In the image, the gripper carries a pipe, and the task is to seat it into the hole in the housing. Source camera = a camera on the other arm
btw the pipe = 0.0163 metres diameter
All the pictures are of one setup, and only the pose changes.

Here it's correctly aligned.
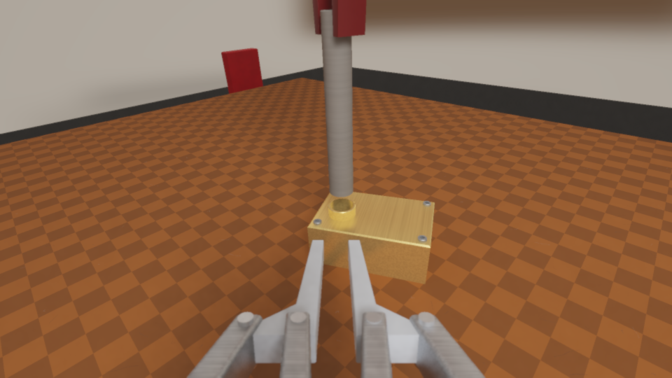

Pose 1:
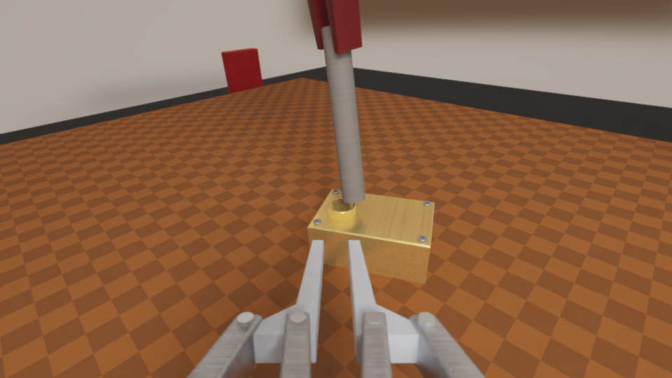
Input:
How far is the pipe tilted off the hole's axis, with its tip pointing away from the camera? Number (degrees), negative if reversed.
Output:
-10.3
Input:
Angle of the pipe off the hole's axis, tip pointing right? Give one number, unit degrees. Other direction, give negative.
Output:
5.2
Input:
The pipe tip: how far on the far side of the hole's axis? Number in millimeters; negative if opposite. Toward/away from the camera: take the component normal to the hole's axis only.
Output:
0.5
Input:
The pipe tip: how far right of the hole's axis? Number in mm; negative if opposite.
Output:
8.7

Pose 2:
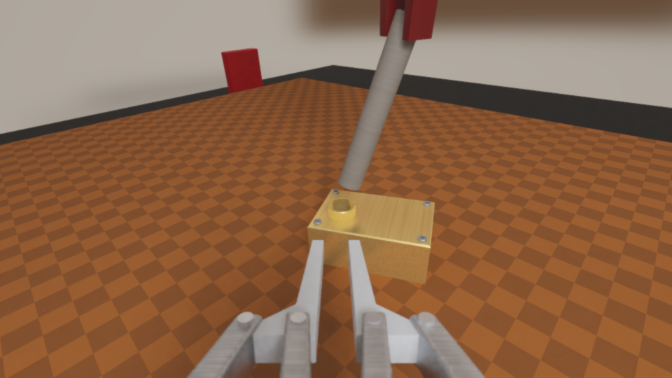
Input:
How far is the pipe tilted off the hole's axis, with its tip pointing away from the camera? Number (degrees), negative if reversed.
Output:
-4.6
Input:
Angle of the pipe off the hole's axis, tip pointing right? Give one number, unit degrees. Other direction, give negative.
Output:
-19.0
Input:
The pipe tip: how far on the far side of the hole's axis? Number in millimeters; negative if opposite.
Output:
4.5
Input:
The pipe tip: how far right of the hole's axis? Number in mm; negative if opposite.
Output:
5.5

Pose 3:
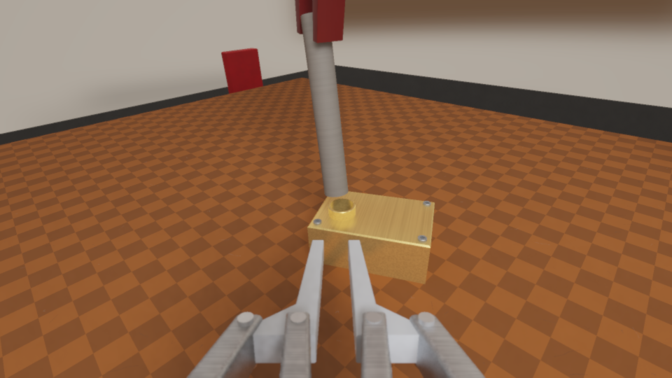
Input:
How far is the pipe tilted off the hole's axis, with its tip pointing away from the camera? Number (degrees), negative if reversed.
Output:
-9.1
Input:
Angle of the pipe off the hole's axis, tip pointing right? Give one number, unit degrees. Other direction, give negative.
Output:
4.5
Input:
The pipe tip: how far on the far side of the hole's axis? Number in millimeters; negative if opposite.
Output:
-1.2
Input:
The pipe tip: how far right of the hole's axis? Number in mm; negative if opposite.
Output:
-3.4

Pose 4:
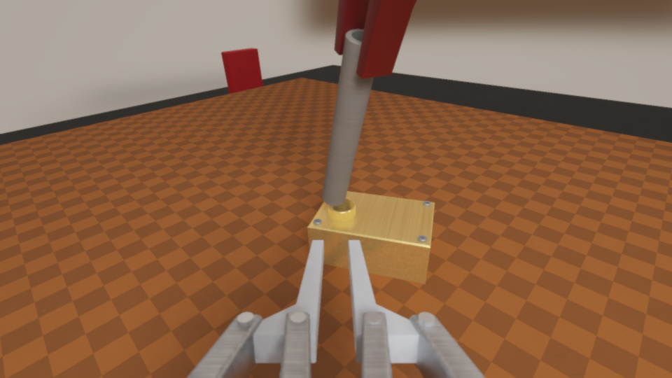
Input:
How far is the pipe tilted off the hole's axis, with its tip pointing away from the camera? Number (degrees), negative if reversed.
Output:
18.1
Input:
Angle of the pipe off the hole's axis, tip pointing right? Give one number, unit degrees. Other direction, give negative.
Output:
-8.9
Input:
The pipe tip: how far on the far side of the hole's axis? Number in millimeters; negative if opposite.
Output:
-1.8
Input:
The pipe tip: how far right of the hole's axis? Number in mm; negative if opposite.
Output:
-5.4

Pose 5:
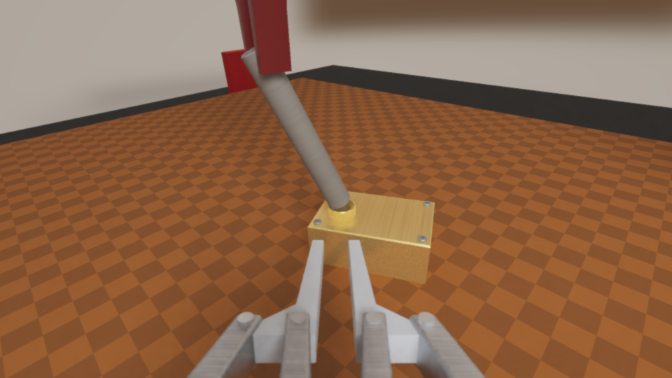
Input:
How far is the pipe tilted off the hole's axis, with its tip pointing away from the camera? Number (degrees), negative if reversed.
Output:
6.8
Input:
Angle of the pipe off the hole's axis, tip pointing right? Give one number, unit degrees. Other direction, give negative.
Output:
21.9
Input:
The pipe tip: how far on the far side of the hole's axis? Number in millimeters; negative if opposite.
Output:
-0.7
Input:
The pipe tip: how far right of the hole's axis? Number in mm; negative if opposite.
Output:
-1.6

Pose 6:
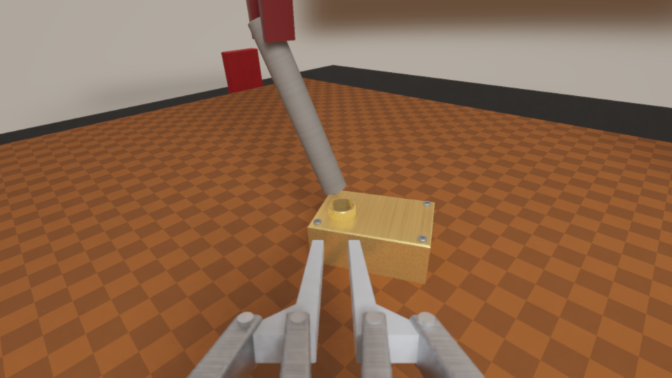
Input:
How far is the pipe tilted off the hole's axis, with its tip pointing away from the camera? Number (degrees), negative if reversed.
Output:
-4.5
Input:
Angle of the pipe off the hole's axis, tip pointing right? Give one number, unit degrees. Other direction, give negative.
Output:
19.2
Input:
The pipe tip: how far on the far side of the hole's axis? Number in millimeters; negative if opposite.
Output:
-2.3
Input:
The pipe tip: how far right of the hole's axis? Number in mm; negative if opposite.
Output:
-4.4

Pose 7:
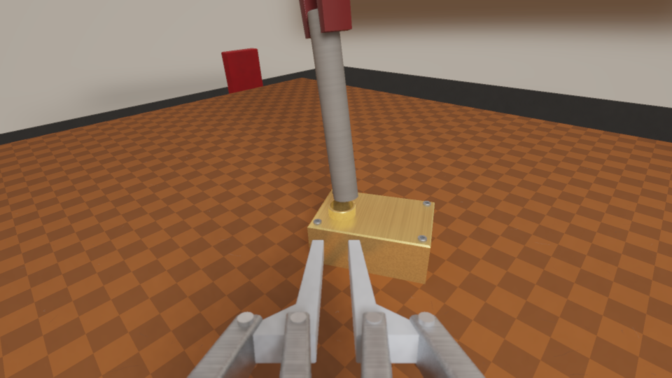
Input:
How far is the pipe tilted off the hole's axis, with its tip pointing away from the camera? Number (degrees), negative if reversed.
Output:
-9.4
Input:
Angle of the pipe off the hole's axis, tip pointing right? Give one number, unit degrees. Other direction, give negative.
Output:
5.5
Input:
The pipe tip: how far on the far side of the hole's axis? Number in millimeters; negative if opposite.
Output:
-10.8
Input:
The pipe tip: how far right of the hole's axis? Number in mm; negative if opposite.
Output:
2.9
